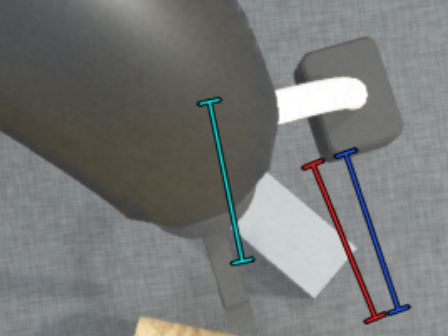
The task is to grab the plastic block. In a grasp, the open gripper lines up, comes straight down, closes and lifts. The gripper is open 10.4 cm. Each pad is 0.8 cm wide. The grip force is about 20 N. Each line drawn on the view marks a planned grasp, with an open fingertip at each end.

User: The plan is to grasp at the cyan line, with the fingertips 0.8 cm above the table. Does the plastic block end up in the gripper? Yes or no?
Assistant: No
